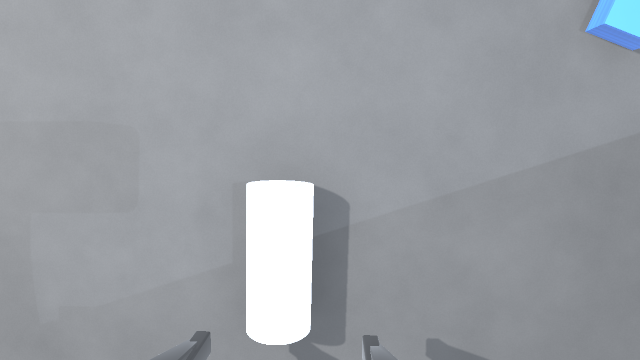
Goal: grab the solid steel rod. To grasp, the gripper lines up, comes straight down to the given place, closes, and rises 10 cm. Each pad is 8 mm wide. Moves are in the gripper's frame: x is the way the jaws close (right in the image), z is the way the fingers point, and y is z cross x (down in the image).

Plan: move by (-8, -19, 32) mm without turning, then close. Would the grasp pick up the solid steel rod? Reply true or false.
true
